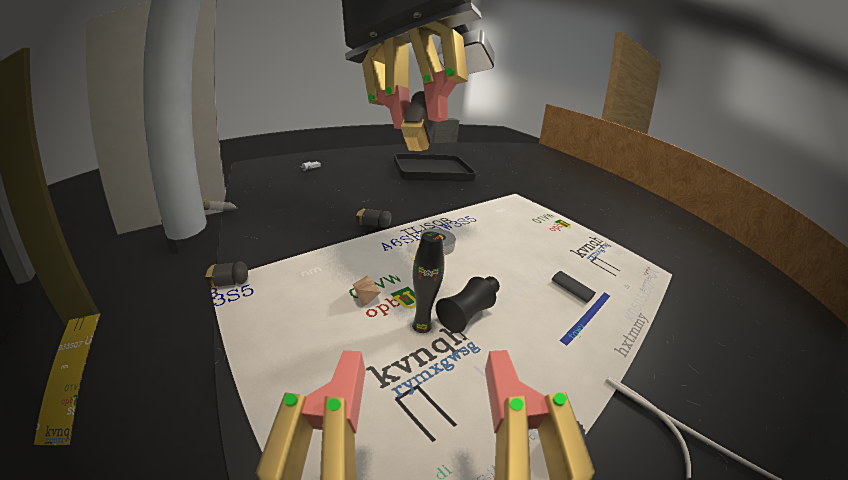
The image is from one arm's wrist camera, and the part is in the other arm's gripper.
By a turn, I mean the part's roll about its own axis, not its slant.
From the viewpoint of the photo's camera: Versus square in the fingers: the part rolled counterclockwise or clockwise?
Clockwise
